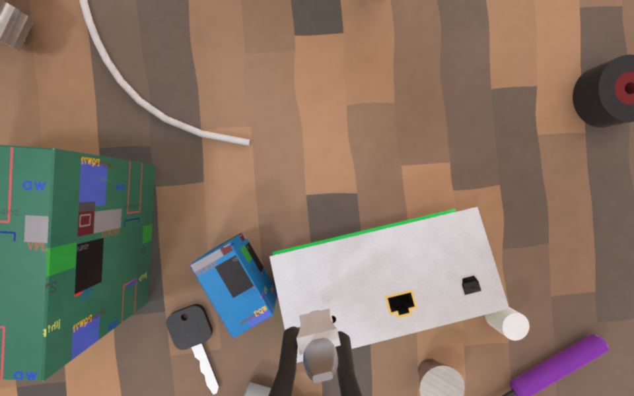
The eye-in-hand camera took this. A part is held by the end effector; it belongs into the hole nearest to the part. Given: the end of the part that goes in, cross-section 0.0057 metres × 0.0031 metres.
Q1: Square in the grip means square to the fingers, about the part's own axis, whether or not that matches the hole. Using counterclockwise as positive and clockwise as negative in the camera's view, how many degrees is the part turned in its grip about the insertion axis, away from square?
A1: +18°
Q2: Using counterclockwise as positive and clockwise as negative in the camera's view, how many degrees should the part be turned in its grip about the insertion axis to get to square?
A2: -18°
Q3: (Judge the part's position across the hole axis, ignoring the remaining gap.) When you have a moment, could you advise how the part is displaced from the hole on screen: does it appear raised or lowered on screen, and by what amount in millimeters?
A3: Raised, 6 mm
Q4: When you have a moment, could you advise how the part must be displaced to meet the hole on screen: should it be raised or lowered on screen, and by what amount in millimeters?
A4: Lowered, 6 mm
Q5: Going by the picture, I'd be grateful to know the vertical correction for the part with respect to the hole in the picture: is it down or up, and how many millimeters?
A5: Down, 6 mm
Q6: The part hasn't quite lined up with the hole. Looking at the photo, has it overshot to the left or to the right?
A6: It has overshot to the left.
